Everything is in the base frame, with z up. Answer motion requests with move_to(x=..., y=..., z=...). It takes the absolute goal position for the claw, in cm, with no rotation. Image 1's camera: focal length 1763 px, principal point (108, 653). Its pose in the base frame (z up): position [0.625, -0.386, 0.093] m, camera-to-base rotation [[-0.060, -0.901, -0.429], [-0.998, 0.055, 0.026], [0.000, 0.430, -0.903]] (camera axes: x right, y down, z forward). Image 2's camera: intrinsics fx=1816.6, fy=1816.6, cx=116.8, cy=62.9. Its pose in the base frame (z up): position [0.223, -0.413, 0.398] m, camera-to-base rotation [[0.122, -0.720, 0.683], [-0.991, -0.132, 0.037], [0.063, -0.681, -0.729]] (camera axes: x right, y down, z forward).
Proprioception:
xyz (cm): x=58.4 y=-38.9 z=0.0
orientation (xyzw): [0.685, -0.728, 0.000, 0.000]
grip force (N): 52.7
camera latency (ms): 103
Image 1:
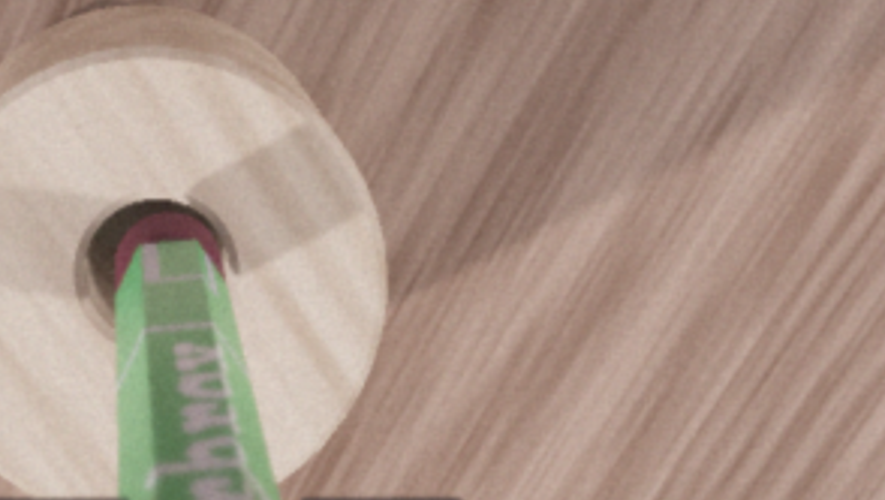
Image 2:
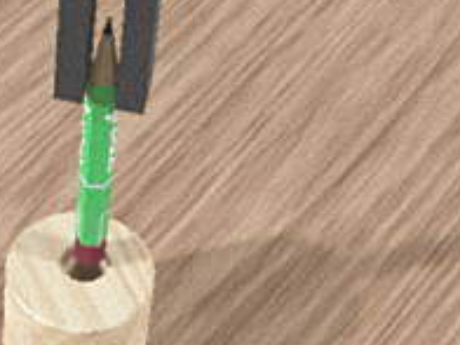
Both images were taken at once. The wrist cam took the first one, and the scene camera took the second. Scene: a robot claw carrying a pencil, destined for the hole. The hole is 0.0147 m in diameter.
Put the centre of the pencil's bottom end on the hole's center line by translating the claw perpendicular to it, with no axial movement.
move_to(x=58.2, y=-38.8, z=0.0)
